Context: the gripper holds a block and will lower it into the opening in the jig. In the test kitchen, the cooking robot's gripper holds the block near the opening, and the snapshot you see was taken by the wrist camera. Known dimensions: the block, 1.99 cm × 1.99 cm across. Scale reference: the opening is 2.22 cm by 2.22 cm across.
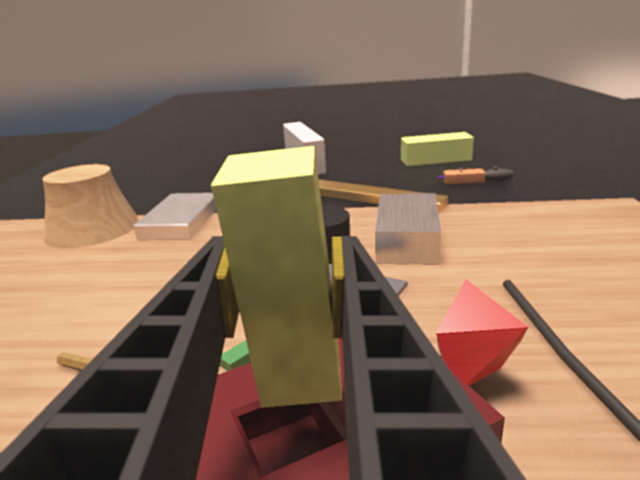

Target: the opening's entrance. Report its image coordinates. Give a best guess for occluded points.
(288, 423)
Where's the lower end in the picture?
(302, 376)
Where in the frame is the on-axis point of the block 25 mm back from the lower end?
(289, 296)
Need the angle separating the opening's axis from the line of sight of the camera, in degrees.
45
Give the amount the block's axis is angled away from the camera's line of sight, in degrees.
49
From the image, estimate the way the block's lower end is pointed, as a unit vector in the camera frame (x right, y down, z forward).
[0.12, 0.89, 0.43]
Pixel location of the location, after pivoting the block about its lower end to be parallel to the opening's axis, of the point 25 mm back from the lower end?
(294, 294)
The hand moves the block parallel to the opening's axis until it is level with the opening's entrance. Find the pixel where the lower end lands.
(306, 414)
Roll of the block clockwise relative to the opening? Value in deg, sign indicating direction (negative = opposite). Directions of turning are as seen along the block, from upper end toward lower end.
26
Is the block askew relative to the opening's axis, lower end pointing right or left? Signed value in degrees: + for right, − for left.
3
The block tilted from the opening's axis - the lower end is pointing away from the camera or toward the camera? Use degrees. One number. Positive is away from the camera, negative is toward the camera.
1
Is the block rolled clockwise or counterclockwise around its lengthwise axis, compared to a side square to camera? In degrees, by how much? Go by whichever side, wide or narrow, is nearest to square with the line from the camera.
9° clockwise
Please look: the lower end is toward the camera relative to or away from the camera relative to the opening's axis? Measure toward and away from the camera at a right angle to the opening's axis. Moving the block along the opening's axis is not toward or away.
away
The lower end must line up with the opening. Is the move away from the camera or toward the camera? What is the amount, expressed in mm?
2.2 mm toward
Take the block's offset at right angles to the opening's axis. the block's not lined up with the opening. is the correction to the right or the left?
to the left
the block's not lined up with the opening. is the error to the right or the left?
to the right
